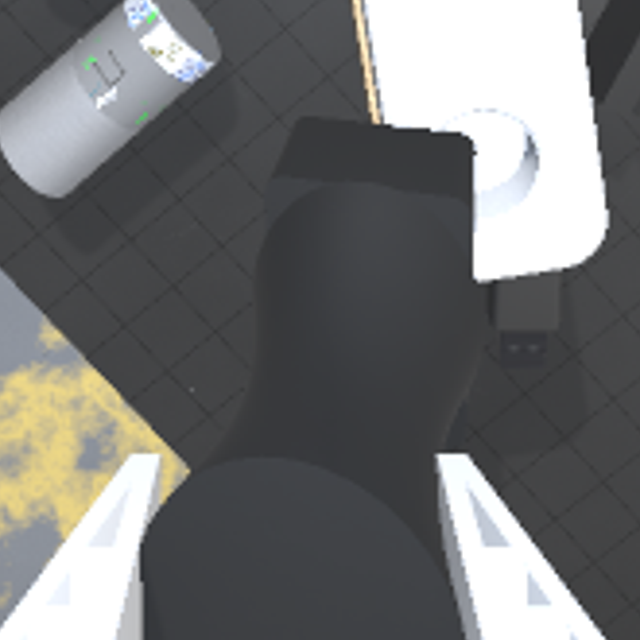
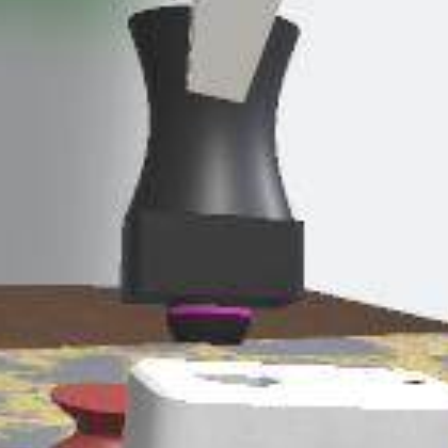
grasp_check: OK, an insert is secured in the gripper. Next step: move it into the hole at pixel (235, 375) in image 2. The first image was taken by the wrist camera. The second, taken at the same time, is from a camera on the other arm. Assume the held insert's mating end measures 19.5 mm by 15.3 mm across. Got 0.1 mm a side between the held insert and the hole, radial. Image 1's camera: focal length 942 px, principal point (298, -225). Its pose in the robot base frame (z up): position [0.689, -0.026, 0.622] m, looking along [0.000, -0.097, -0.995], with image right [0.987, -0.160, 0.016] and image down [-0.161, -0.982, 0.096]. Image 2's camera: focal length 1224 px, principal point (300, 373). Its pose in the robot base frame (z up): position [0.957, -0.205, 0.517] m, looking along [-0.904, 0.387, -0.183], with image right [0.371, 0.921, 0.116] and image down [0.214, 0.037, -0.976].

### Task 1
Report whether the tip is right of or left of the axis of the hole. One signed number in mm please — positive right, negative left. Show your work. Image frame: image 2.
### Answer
Tip at (208, 343), hole at (235, 375)
Gap along the axis ≈ 3.6 mm
Pushed straight in, it lands at (206, 359)
Its miss has a component of 30.7 px left
Scale that way ≈ 4.46 px/mm
Offset = 30.7 / 4.46 = 6.9 mm
=> -6.9
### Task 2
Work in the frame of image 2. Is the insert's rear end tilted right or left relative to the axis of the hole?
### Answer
Left
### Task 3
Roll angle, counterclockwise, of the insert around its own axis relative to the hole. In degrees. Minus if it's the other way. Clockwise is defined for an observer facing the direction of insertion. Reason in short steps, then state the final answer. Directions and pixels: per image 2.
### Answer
Across its tip, its midline runs from (175, 342) to (241, 344)
Matched to the hole, that would run from (176, 342) to (239, 344)
So it's rolled about 9° clockwise
=> -9
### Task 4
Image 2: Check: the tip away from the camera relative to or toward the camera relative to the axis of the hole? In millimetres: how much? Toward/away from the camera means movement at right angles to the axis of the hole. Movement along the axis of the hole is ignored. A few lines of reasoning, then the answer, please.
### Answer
Image 2: tip at (208, 343), hole at (235, 375)
Image 1: tip at (388, 202), hole at (484, 168)
Let g be the gap along the axis, d the offset away from image 2's camera, and s the offset to the right in image 2
s ≈ -6.9 mm
In image 2 it looks 6.6 mm out along the axis: 0.98 g + 0.19 d = 6.6
In image 1 it looks -17.2 mm across the axis (right is positive): -0.84 d + 0.54 s = -17.2
Solving: g = 3.6 mm, d = 16.0 mm
=> Away, 16.0 mm
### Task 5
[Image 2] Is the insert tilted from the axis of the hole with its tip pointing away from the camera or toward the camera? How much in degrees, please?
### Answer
Toward, 13°
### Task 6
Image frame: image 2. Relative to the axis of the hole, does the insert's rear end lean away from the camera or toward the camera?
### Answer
Away
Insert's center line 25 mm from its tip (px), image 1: (367, 301)
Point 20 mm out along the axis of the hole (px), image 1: (511, 235)
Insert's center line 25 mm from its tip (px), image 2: (210, 235)
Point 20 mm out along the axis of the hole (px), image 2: (245, 284)
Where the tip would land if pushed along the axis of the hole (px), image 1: (386, 190)
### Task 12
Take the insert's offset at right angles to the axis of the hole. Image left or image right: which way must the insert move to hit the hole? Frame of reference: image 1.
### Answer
Image right
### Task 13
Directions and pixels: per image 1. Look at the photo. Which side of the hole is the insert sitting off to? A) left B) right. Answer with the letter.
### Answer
A
